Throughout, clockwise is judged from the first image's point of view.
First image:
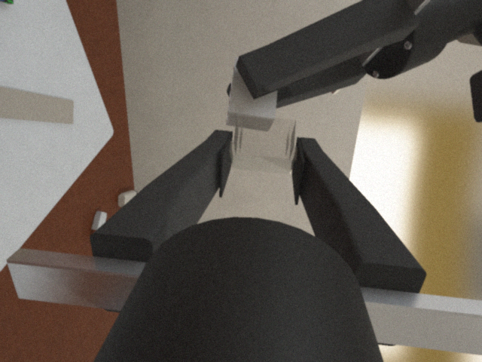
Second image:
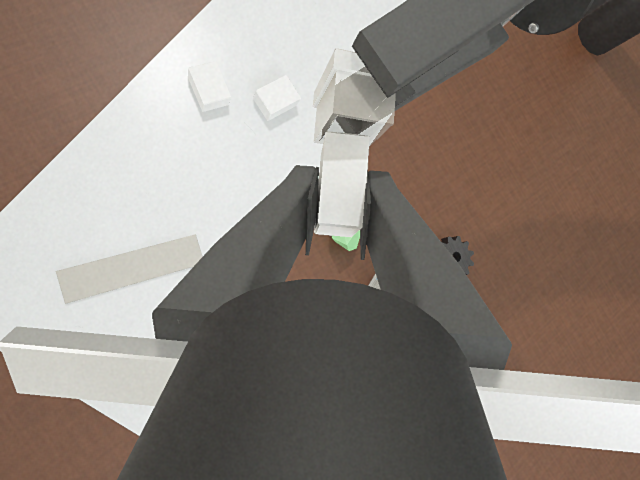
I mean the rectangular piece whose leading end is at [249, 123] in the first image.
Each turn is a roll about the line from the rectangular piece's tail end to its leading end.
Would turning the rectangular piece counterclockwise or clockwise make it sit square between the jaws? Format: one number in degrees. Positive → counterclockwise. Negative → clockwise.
-5
